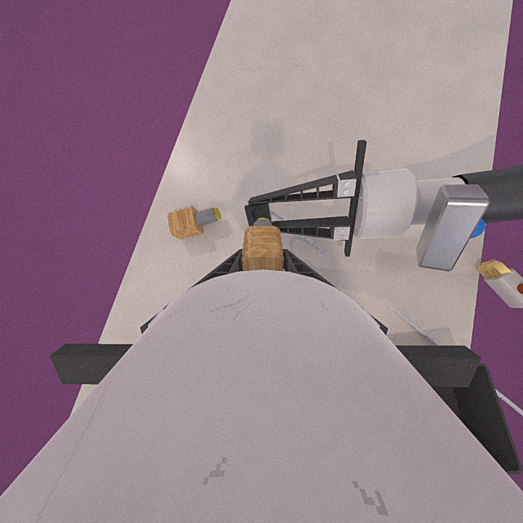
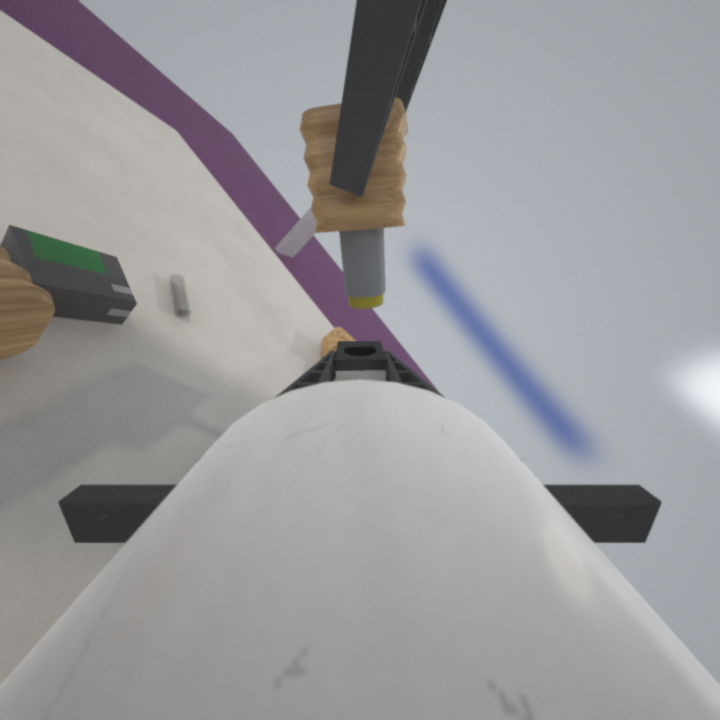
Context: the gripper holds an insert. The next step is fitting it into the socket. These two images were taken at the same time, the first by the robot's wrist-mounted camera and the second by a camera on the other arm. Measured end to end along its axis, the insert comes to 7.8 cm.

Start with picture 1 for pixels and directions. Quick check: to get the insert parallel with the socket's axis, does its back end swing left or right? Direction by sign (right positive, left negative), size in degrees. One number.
-4

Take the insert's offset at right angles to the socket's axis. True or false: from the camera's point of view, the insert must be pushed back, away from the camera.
True

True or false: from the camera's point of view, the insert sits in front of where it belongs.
True

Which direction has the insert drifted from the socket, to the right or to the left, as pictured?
It has drifted to the right.

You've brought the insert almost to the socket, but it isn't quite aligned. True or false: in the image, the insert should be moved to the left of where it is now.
True

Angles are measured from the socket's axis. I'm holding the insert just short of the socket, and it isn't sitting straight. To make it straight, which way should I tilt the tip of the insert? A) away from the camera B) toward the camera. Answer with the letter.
A

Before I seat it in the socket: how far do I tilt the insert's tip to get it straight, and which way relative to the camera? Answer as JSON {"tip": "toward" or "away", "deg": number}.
{"tip": "away", "deg": 3}
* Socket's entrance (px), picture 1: x=258, y=217
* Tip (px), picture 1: x=262, y=224
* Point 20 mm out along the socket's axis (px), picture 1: x=257, y=224
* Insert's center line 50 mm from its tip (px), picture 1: x=262, y=253
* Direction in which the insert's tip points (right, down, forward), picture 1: [0.00, -0.66, 0.75]
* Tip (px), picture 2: x=366, y=303
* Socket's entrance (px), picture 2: x=360, y=349
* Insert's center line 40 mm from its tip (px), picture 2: x=360, y=221
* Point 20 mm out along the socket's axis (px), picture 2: x=360, y=317
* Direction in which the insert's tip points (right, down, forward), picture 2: [0.07, 0.88, 0.46]
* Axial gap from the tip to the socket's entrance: 29.8 mm
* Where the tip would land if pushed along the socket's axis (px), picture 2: x=365, y=354
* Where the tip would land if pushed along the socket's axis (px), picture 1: x=264, y=213

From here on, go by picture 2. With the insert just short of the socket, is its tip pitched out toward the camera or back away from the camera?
Back away from the camera

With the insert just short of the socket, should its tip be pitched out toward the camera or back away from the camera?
Out toward the camera
